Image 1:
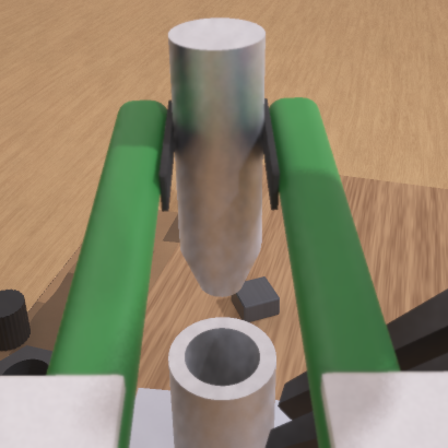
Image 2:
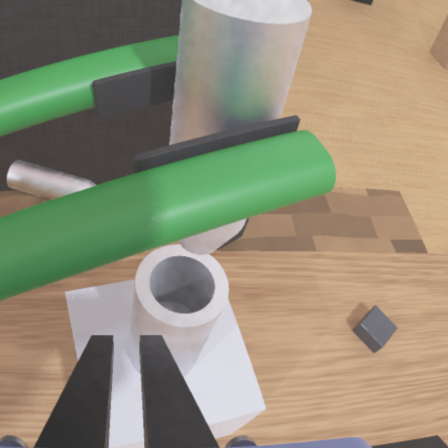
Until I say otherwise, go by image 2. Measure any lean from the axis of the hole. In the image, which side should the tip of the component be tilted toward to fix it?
Left
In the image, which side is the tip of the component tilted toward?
Right
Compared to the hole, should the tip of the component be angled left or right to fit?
Left.
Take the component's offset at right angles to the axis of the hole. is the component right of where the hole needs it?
yes
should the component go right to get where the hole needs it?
no
